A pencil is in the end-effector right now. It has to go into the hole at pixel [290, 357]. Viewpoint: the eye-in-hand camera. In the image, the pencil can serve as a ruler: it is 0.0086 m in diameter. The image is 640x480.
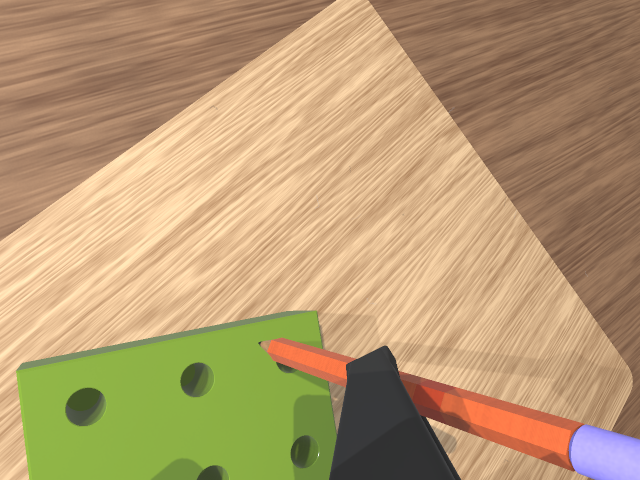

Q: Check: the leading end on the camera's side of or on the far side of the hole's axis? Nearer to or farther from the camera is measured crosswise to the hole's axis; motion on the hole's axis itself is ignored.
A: Camera's side

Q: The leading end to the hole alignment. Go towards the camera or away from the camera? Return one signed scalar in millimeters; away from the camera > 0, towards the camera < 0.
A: 17

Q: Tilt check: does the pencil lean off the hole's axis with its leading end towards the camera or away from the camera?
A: Towards
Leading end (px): (259, 343)
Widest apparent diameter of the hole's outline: 31 px
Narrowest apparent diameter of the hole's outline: 28 px
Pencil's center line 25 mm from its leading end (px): (293, 354)
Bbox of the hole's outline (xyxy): [276, 341, 304, 373]
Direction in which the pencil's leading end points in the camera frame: [-0.56, 0.02, 0.83]
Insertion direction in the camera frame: [-0.45, 0.13, 0.88]
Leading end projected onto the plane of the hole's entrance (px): (252, 342)
